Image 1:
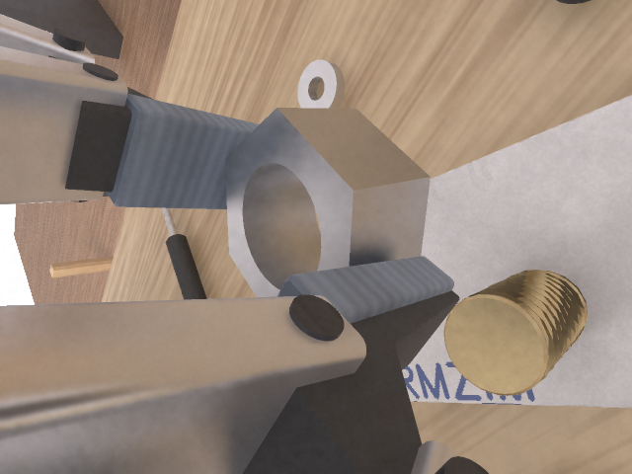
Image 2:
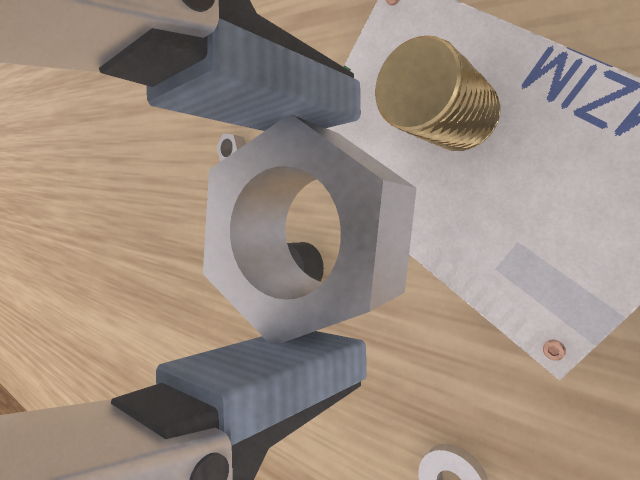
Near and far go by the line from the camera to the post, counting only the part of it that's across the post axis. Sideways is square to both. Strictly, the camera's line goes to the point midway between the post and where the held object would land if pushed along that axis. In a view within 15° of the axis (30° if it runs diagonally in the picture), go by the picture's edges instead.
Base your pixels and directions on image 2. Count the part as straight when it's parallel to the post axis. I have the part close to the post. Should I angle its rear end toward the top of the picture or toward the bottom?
Bottom
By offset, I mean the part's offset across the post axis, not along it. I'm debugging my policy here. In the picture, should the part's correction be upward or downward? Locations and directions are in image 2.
Upward
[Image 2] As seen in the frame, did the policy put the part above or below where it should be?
Below
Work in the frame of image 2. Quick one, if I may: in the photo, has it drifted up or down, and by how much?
Down, 32 mm
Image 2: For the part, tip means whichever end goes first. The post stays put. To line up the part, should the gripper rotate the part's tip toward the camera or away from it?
Rotate the tip 7.9° toward the camera.
